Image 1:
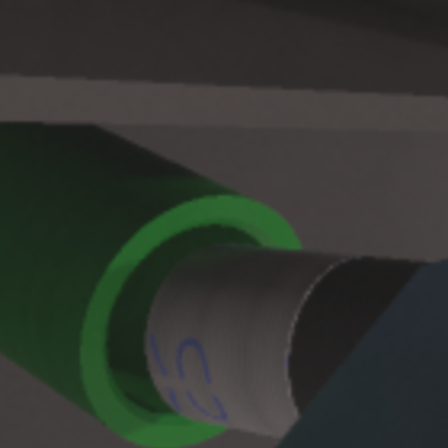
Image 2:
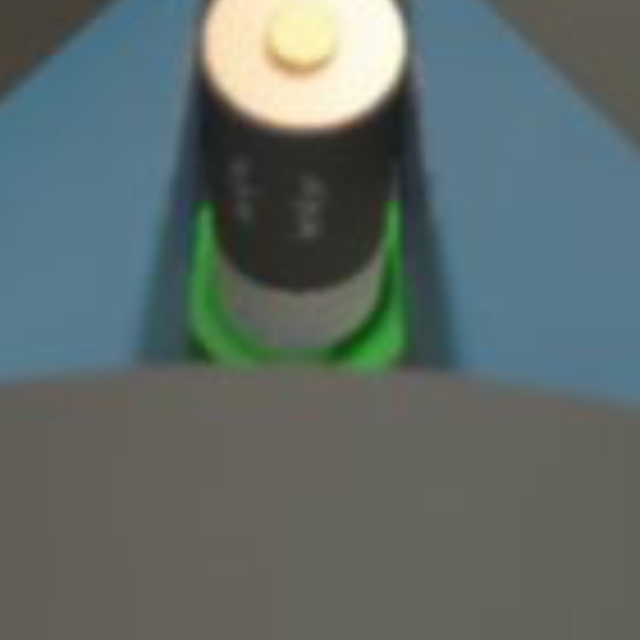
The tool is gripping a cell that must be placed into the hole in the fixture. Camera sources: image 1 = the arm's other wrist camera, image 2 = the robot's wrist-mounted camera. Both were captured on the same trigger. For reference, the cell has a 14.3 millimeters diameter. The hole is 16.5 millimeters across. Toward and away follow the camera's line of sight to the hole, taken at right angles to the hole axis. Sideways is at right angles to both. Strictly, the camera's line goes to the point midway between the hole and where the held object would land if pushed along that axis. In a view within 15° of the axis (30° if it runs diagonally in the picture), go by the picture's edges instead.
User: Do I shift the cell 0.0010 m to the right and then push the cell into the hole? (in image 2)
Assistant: No. Swing the cell's rear end 8 degrees to the right and 12 degrees toward the bottom of the picture, pivoting on its leading end. Then make that move, and slide it straight in.

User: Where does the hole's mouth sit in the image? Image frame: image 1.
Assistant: [202, 323]

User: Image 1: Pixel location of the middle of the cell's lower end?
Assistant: [216, 332]

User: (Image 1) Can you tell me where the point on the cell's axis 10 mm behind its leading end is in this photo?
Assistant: [304, 344]

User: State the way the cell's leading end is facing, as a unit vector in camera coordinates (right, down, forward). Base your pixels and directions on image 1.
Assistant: [-0.81, -0.05, 0.58]

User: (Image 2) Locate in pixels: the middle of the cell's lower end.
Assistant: [297, 277]

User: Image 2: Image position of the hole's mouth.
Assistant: [303, 277]

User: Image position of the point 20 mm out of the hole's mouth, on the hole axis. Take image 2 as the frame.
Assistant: [342, 247]

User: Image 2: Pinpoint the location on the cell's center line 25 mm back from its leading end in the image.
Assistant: [300, 175]

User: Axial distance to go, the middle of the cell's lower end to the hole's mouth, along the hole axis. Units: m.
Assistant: 0.0033 m

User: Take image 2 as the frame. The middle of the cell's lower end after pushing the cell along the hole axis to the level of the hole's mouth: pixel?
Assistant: [291, 281]

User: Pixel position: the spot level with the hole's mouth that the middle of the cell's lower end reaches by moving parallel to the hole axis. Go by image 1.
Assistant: [192, 318]
